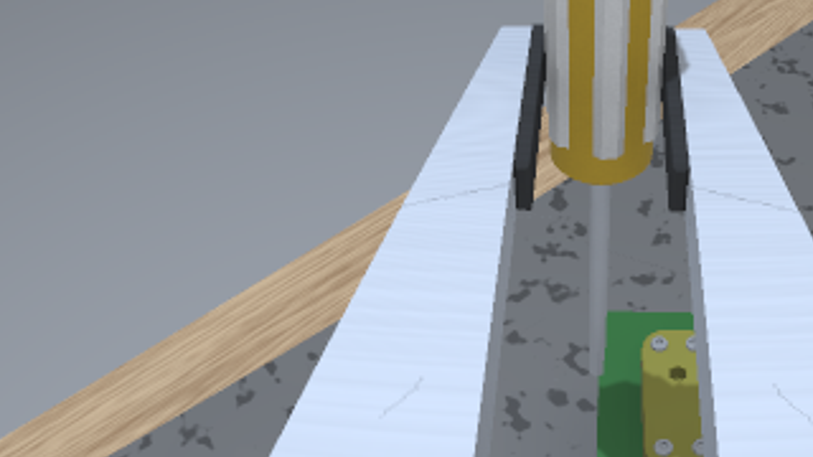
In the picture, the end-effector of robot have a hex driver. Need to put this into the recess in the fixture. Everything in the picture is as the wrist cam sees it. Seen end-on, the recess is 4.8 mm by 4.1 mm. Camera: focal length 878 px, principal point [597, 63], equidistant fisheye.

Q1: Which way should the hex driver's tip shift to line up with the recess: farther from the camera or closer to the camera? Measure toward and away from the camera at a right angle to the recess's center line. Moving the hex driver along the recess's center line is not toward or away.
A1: farther

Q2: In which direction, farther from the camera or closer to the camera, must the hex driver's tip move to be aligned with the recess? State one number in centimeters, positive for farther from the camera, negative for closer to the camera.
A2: 0.3

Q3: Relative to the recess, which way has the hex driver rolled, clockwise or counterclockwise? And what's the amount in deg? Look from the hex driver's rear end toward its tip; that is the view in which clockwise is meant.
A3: Hard to tell from this view: somewhere between 21° clockwise and 25° counterclockwise. I'd look again from closer, or from another side.

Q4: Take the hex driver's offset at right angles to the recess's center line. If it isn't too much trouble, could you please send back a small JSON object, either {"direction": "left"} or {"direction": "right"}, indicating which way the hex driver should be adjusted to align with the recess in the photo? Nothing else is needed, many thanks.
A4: {"direction": "right"}

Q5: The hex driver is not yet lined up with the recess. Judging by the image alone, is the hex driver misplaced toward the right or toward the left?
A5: Toward the left
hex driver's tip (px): [596, 370]
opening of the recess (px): [678, 373]
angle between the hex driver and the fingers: 90°
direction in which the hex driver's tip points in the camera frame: [-0.01, 0.83, 0.56]
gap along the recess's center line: 0.2 cm
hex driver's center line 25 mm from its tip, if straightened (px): [597, 307]
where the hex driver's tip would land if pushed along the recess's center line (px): [596, 375]
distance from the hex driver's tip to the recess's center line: 2.0 cm
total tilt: 0°
